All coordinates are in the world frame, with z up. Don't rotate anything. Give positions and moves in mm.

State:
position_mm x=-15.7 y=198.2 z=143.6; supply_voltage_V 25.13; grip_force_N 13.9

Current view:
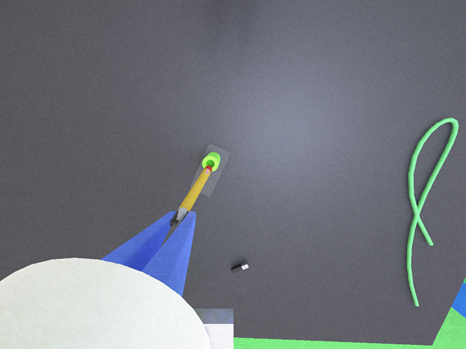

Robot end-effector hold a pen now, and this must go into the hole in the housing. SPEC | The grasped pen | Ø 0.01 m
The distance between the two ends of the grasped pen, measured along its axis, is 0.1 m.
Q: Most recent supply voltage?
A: 25.13 V
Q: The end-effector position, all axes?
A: x=-15.7 y=198.2 z=143.6
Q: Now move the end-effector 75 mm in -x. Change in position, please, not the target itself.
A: x=-75.0 y=0.0 z=0.0
